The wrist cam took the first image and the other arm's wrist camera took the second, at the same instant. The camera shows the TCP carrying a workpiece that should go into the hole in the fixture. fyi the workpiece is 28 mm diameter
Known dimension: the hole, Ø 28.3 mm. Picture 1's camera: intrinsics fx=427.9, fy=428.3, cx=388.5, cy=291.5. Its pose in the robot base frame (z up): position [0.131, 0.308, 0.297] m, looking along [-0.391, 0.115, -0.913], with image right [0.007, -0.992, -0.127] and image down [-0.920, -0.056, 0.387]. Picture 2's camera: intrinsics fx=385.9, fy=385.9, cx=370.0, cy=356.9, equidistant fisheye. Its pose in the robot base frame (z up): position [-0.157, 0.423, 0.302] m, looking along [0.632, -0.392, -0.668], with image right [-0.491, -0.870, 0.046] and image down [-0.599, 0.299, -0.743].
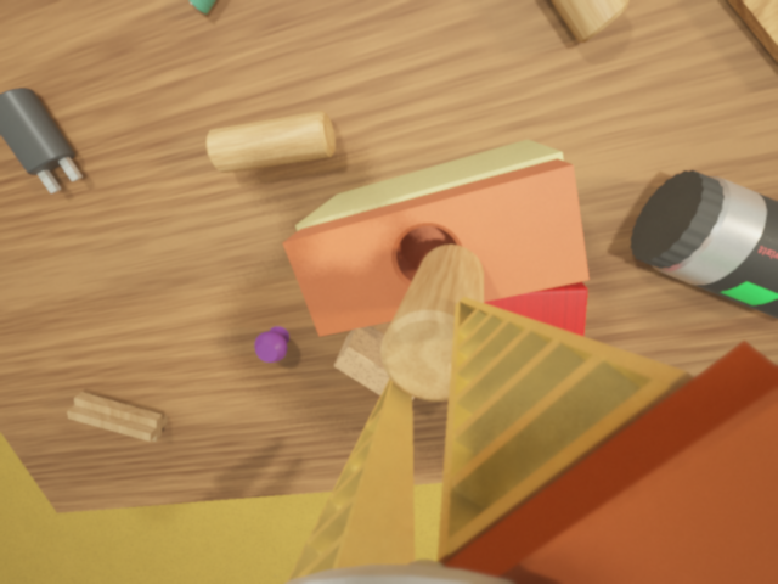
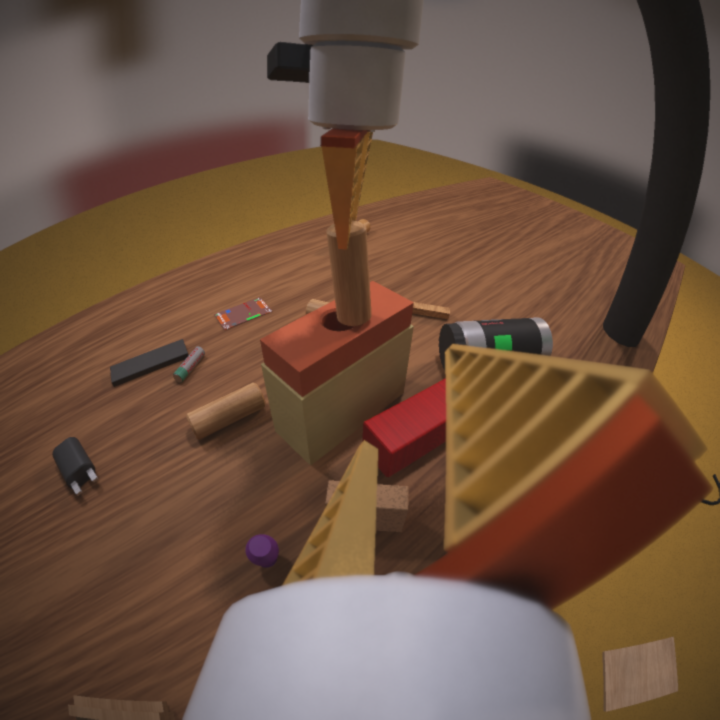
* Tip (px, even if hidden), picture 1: x=451, y=274
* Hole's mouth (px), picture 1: x=427, y=258
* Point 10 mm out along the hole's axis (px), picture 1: x=426, y=265
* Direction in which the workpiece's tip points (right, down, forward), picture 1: [0.21, -0.33, 0.92]
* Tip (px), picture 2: x=354, y=317
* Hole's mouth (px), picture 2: x=339, y=319
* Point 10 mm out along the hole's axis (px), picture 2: x=339, y=308
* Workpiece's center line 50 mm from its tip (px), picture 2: x=349, y=262
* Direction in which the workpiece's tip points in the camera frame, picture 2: [0.05, 0.74, 0.67]
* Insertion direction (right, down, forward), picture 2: [-0.05, 0.74, 0.67]
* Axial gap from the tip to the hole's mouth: 2.3 mm
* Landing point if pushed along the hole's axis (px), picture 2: x=354, y=319
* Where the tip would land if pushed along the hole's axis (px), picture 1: x=451, y=272
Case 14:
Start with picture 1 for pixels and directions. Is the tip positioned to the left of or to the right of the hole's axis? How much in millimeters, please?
Right, 10.9 mm
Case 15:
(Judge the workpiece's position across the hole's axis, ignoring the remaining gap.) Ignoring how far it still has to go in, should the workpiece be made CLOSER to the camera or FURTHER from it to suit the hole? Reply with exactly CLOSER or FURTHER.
CLOSER
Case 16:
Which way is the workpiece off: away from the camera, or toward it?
away
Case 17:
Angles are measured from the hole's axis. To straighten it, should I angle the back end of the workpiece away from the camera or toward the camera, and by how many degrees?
Away from the camera, 3 degrees
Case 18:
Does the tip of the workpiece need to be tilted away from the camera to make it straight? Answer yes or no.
no
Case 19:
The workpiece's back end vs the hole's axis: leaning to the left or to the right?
Left
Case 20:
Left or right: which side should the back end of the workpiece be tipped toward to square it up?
Right
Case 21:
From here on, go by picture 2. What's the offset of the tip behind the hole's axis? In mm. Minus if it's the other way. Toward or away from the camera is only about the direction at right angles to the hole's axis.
-0.6
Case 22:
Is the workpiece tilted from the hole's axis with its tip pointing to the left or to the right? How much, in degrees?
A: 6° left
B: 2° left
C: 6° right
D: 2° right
C
